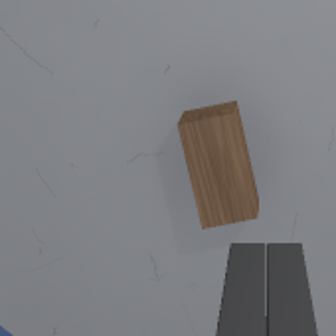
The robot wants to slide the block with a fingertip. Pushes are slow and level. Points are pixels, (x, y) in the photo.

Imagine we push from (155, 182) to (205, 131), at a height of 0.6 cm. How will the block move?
It slides, and turns clockwise by about 30° (seen from above).
